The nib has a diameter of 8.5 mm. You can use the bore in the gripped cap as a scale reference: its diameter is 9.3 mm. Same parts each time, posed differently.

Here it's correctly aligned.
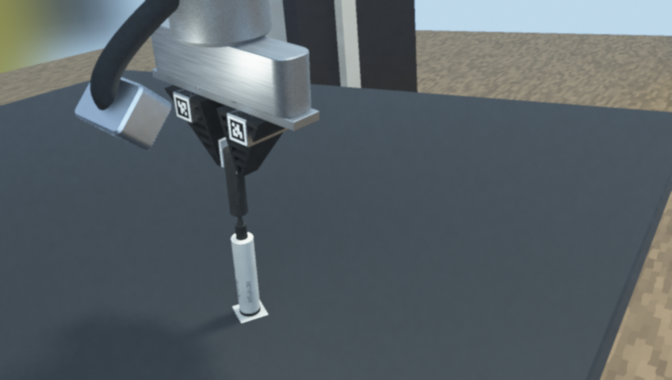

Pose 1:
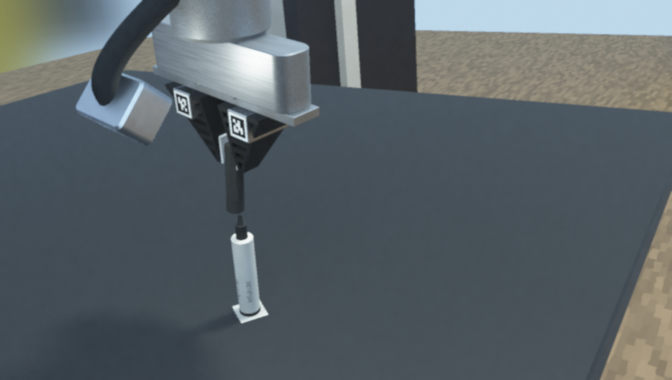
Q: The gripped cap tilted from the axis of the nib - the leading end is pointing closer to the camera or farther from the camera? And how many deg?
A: 3° closer
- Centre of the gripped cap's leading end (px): (235, 209)
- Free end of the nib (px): (239, 215)
